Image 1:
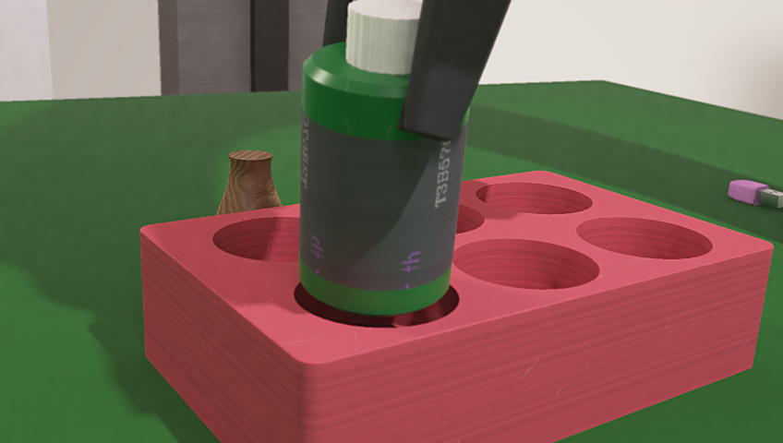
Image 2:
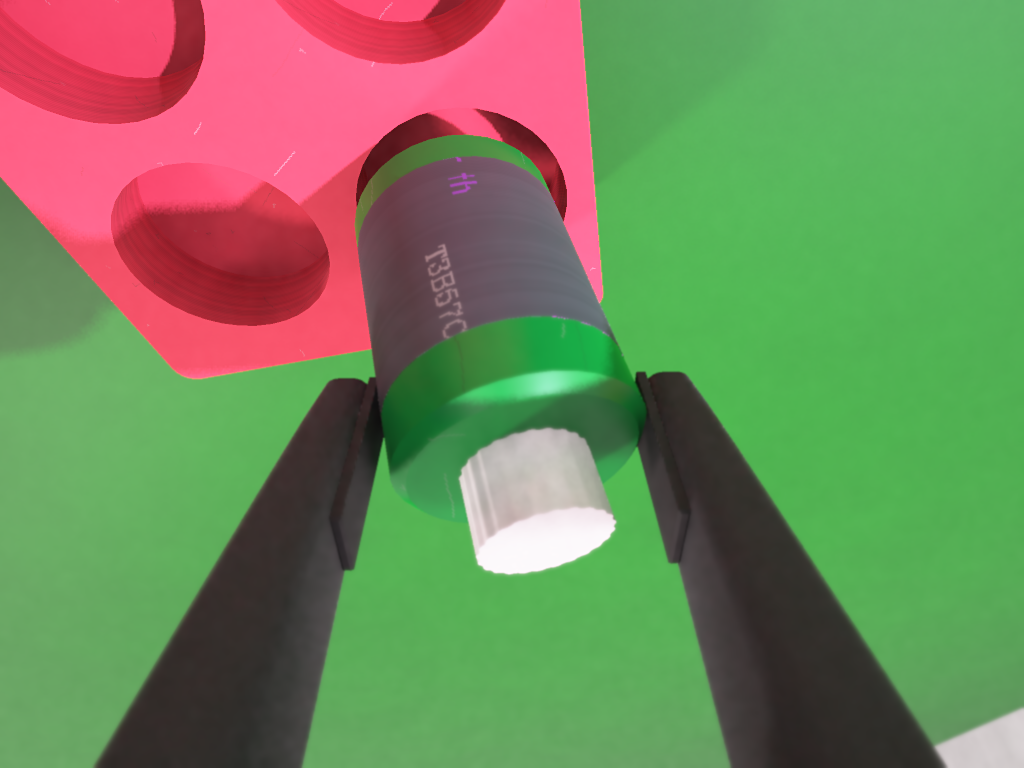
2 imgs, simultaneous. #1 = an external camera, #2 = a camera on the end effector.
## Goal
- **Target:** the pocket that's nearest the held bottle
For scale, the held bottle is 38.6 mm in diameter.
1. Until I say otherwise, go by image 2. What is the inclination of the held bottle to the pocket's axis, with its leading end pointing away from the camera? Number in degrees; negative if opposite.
-2
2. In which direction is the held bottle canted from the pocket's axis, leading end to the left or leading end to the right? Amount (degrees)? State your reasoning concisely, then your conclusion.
Leading end at (453, 218)
50 mm back along its center line: (512, 424)
If it were straight, that would be at (458, 421)
The difference has a component of 54.5 px to the right
At about 6.66 px/mm, that's 54.5 / 6.66 = 8.2 mm
Its back end leans asin(8.2 / 50) = 9° that way, so its leading end points to the left
=> Left, 9 degrees
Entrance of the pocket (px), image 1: (376, 293)
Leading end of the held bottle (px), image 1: (374, 279)
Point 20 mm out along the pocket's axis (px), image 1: (379, 218)
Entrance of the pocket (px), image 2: (463, 209)
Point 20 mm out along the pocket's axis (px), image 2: (465, 274)
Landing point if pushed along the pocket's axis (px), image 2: (453, 209)
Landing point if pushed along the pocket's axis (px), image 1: (373, 291)
